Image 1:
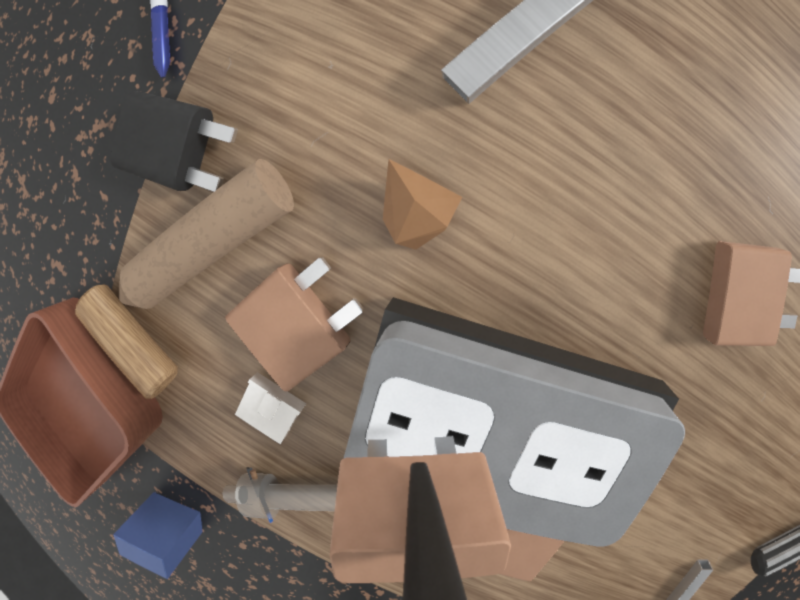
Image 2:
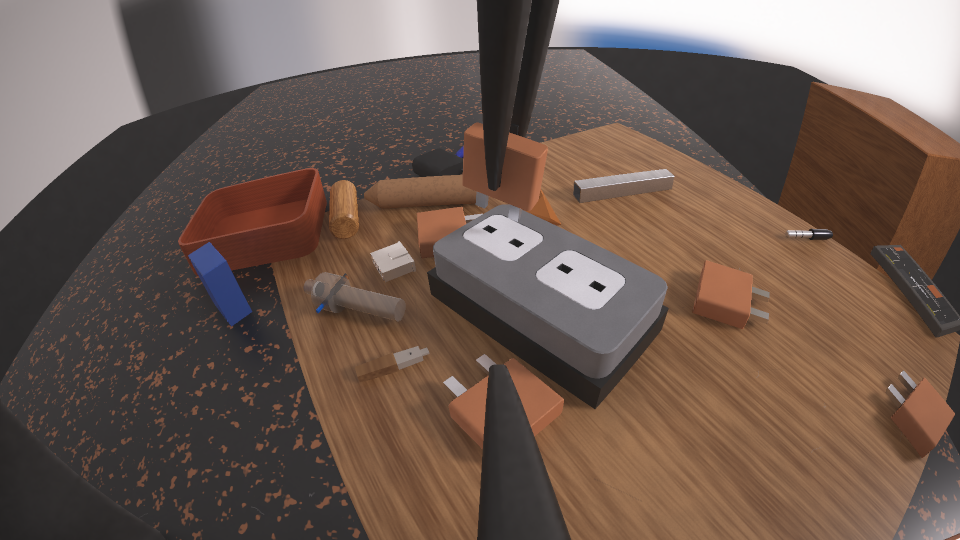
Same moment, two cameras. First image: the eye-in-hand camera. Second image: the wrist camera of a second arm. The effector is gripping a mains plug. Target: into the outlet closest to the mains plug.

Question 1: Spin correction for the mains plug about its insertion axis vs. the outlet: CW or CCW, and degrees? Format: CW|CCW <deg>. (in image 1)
CW 16
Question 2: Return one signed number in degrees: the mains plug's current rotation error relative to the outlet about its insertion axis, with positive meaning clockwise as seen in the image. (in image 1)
-16
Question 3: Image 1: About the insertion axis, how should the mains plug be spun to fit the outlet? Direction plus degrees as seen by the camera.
CW 16°
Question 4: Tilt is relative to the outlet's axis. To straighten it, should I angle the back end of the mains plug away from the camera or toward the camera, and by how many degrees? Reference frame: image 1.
Toward the camera, 3 degrees
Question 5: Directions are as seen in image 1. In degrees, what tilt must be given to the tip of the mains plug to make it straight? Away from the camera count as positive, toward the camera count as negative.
+3°
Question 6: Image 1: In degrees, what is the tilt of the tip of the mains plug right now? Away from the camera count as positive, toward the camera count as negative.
-3°
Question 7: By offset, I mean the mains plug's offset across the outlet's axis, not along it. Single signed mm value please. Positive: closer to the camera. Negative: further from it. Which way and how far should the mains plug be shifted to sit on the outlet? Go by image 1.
-2.6
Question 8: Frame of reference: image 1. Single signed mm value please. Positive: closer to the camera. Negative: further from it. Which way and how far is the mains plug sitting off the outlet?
2.6
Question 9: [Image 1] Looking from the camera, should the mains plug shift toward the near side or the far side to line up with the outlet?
Far side
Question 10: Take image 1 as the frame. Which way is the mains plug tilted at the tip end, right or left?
Left
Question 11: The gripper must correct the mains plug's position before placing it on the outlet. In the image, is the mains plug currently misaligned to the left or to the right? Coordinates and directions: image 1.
To the left
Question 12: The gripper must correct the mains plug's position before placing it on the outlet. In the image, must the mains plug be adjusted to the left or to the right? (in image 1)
To the right
